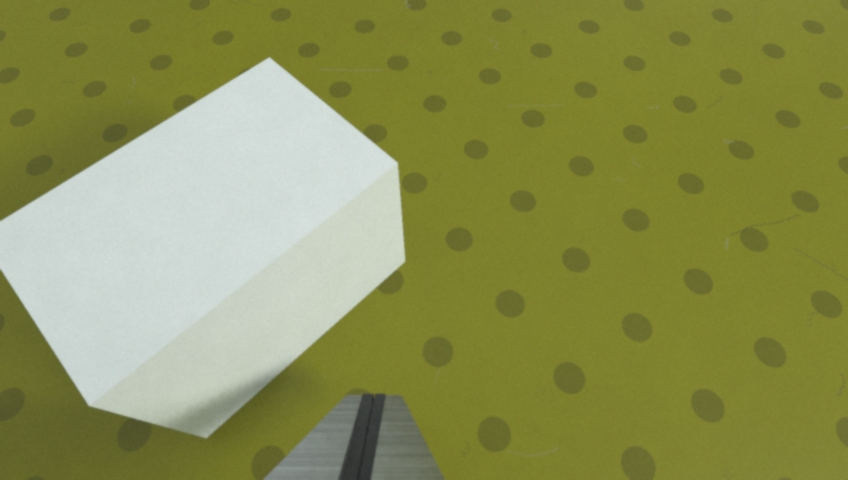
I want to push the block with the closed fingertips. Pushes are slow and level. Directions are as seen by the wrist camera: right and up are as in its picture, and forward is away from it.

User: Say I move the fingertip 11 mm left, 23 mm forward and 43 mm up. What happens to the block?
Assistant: It slides, and turns counterclockwise by about 25° (seen from above).

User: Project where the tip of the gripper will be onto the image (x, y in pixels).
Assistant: [338, 201]
